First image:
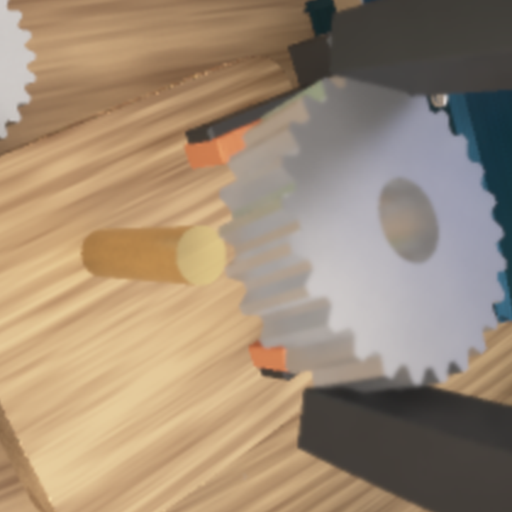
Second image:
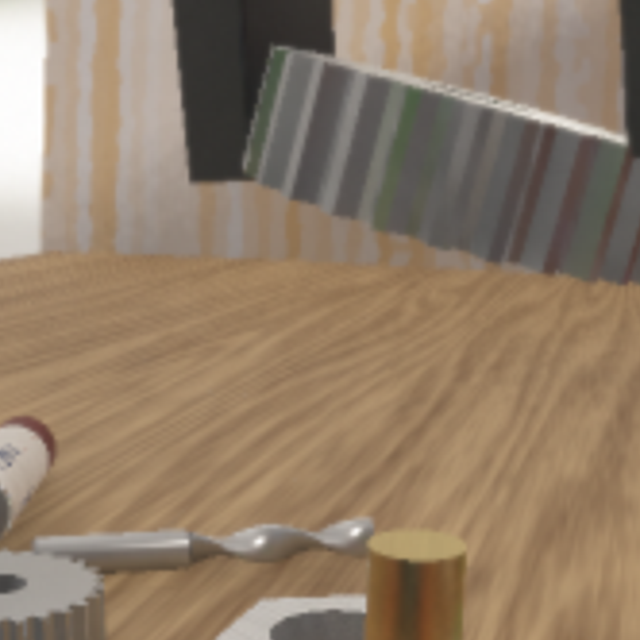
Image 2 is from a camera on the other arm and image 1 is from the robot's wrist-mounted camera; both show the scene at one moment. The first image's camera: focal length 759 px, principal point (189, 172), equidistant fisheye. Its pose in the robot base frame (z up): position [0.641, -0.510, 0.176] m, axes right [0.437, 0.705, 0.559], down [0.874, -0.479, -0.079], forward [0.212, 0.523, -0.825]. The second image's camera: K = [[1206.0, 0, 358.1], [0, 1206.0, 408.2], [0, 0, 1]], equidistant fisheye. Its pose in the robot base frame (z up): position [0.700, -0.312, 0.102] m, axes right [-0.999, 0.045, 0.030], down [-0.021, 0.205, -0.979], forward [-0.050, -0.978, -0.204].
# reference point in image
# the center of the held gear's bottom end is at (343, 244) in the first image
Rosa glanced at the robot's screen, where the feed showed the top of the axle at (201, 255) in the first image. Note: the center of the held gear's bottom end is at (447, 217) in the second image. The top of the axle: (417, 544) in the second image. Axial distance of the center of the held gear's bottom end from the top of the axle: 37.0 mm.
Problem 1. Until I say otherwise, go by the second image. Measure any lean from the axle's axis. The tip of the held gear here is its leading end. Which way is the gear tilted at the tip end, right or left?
Left
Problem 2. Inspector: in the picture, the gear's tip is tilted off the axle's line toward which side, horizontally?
Left
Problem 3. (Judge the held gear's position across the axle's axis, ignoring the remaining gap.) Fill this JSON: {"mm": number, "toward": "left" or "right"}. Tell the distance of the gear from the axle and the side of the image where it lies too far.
{"mm": 1.8, "toward": "right"}
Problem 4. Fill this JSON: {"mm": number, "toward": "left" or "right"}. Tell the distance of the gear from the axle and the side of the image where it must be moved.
{"mm": 1.8, "toward": "left"}
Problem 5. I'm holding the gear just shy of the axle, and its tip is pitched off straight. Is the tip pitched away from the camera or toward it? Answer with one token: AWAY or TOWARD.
AWAY
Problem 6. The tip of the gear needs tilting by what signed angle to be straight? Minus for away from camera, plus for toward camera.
+5°
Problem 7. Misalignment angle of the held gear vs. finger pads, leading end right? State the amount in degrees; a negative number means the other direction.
-19
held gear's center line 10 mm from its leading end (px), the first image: (392, 226)
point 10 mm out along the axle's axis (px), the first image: (234, 256)
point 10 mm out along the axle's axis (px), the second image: (421, 459)
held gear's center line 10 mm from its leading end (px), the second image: (471, 128)
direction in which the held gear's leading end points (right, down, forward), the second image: [-0.25, 0.92, 0.29]
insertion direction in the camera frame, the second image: [-0.03, 0.98, 0.20]
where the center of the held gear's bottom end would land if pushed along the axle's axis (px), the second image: (433, 547)
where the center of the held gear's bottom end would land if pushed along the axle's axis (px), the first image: (201, 245)
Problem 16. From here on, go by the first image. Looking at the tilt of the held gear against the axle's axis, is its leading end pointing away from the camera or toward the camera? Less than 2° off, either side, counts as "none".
none
